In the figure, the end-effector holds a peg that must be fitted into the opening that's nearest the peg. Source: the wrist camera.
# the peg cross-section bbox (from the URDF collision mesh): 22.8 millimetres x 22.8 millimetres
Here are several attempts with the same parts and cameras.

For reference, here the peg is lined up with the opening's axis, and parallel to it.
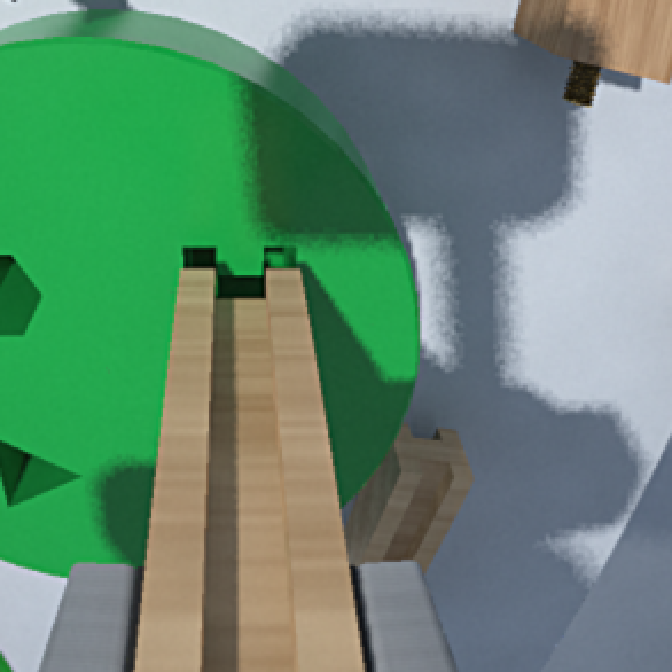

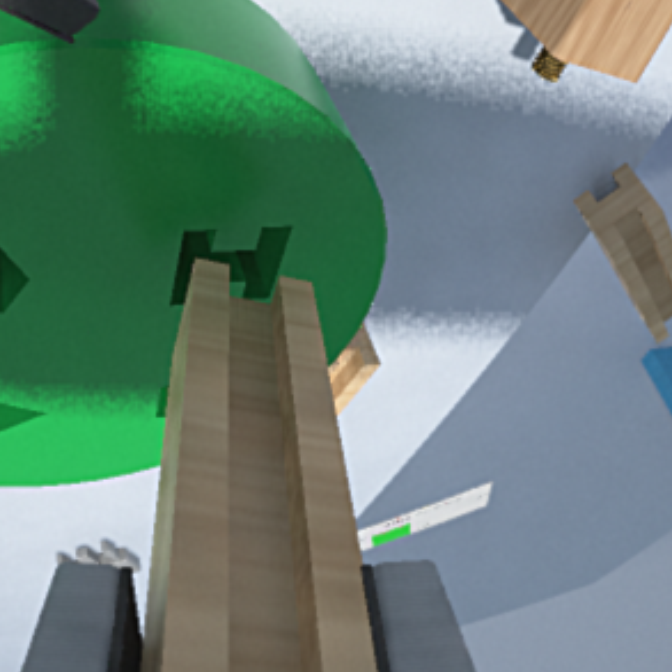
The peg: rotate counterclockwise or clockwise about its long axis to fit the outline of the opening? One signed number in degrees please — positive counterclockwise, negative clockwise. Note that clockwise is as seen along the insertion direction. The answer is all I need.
5
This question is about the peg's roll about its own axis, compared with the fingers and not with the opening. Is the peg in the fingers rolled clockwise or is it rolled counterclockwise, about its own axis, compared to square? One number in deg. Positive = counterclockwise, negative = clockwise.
-13
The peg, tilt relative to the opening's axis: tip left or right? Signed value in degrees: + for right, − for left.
8
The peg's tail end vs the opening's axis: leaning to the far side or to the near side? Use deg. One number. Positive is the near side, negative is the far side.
25
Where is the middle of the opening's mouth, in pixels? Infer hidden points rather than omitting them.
[229, 267]

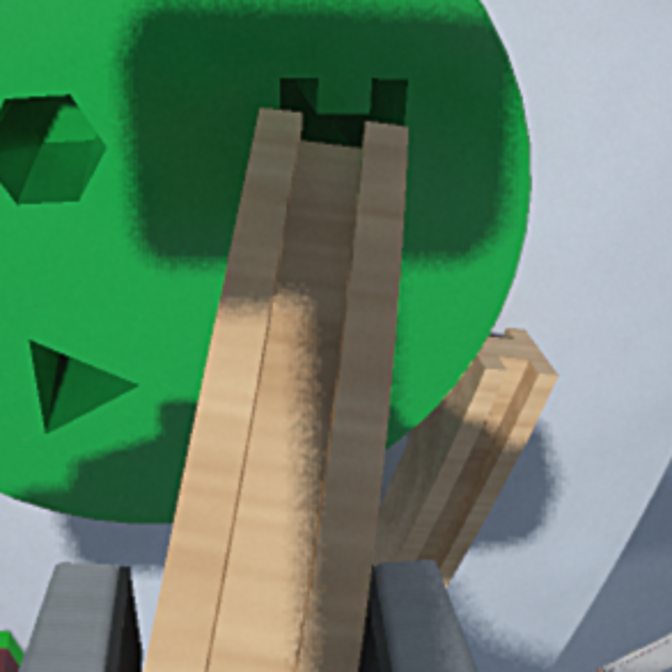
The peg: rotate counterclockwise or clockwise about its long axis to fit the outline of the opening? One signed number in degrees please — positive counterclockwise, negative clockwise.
0
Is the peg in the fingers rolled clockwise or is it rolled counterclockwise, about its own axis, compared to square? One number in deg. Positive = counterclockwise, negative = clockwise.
1
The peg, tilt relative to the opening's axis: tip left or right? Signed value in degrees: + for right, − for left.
14
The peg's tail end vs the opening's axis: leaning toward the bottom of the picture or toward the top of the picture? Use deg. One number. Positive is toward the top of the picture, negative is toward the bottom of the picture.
-30
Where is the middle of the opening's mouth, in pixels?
[342, 140]

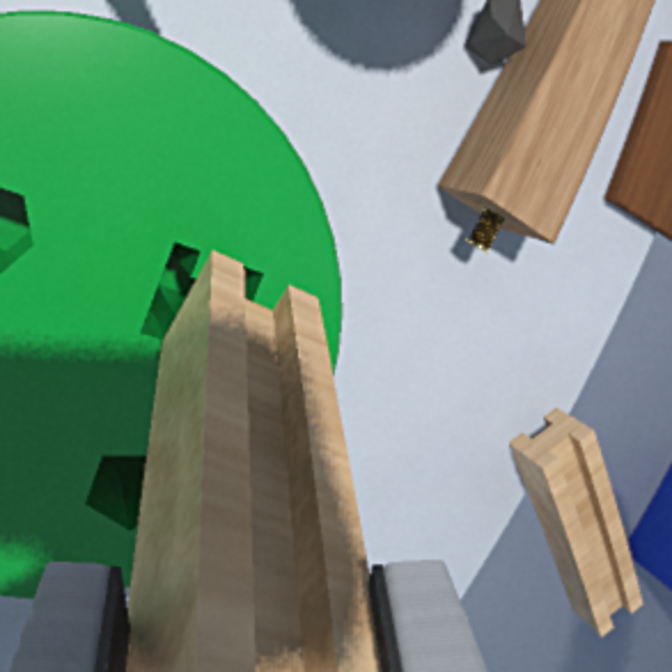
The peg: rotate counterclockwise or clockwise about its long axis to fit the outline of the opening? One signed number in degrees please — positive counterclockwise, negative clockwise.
3
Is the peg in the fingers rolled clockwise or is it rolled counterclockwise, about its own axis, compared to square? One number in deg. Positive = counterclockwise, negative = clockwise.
-27
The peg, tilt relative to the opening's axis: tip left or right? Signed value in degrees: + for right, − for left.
12
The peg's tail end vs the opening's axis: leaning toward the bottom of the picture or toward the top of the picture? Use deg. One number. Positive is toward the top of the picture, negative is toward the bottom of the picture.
-15
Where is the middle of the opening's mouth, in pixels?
[202, 303]

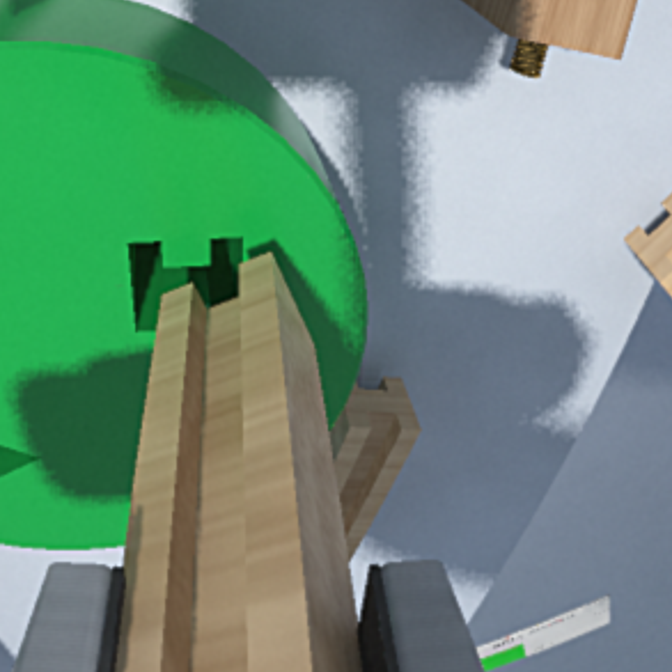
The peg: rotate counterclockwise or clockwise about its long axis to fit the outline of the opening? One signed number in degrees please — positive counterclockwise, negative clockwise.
-24
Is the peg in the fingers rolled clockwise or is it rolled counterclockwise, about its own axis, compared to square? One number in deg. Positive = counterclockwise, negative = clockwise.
24
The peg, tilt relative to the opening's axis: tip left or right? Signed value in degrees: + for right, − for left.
5
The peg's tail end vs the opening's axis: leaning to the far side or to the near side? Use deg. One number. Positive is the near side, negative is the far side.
9
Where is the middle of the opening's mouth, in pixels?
[187, 286]

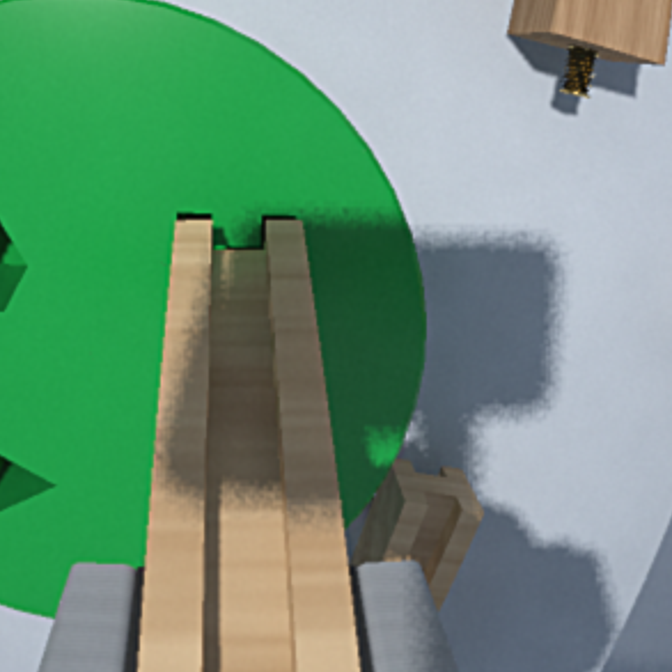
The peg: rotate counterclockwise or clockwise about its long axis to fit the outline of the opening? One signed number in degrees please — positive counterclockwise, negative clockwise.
-2
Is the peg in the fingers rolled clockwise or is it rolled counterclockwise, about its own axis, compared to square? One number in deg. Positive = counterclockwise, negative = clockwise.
0
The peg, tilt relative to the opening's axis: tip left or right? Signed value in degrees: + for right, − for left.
1
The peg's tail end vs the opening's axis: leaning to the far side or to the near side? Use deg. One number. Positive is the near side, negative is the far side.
-20
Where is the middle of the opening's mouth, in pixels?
[235, 270]

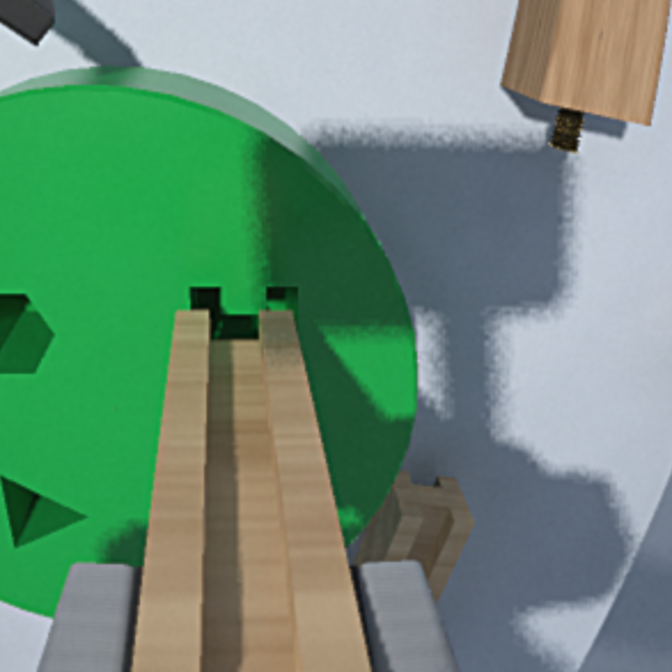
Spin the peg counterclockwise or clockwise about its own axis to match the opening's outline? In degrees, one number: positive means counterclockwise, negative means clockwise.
0
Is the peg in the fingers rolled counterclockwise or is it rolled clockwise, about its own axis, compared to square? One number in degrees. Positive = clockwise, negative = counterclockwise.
0
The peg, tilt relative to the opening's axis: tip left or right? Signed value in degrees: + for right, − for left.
-1
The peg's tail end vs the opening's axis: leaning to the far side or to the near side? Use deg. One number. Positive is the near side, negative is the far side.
1
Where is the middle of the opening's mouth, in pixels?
[243, 335]
